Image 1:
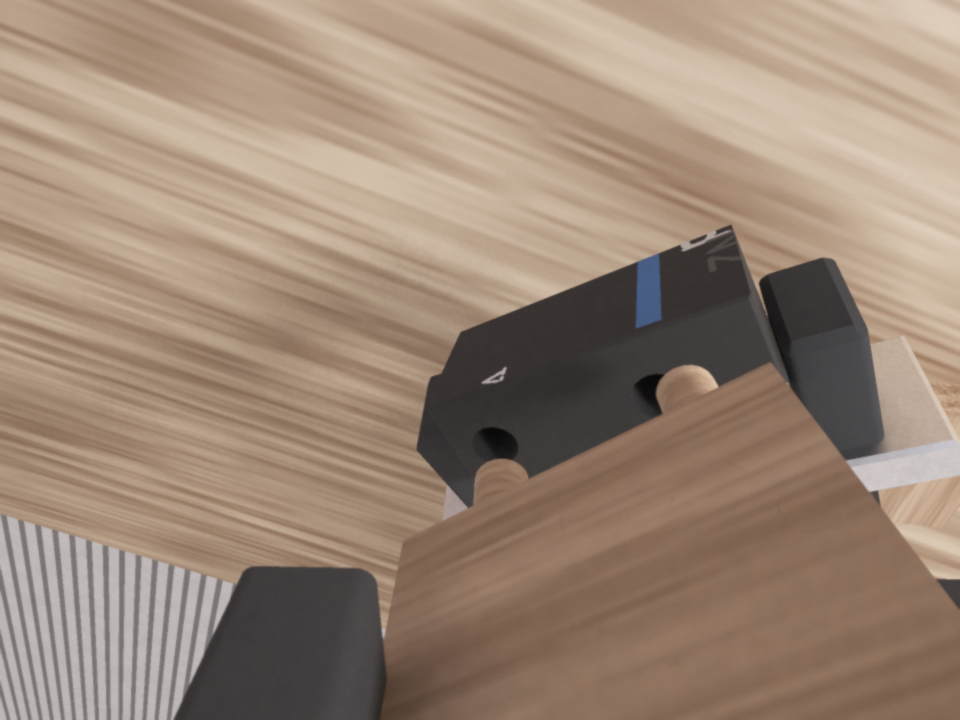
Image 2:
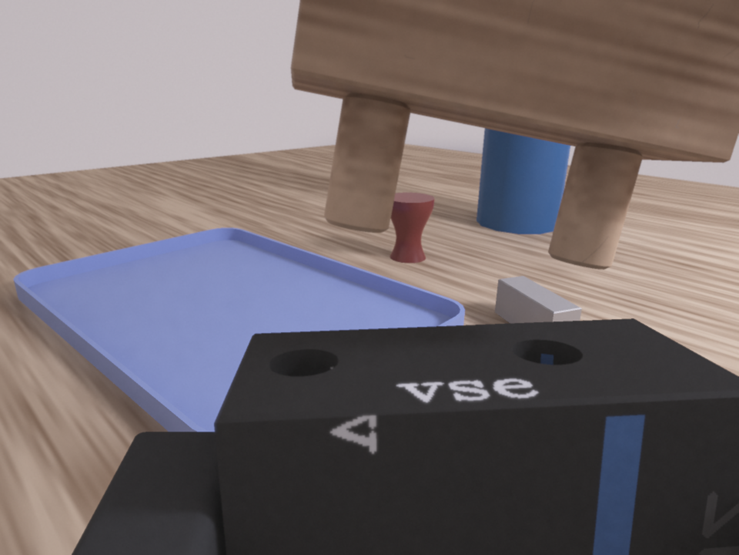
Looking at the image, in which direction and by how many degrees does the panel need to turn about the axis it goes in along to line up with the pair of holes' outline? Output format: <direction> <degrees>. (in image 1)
clockwise 4
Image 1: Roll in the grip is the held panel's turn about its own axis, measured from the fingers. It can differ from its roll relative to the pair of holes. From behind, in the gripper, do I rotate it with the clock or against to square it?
with
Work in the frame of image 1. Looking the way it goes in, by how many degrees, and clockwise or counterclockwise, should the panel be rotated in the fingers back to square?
It should be rotated 32° clockwise back to square.
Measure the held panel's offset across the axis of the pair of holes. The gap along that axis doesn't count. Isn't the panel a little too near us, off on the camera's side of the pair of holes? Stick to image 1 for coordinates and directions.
Yes
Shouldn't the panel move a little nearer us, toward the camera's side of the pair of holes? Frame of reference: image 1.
No
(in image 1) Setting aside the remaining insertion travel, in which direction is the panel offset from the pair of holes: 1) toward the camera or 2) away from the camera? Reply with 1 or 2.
1
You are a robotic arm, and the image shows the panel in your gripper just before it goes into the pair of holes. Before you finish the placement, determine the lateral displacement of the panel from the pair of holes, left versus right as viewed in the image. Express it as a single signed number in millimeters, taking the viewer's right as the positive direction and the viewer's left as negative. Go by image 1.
+3 mm
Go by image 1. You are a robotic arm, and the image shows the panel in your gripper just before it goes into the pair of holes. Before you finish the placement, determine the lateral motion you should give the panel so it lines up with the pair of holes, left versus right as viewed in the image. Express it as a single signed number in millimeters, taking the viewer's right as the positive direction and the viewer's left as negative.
-3 mm
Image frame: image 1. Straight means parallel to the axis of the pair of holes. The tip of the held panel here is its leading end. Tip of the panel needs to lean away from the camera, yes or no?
No
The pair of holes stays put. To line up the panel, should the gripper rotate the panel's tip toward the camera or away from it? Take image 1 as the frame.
Rotate the tip 6° toward the camera.
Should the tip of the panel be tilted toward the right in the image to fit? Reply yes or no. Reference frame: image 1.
yes
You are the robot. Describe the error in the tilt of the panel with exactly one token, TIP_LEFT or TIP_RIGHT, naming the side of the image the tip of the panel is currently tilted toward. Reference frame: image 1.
TIP_LEFT
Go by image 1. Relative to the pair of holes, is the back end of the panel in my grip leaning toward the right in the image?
Yes
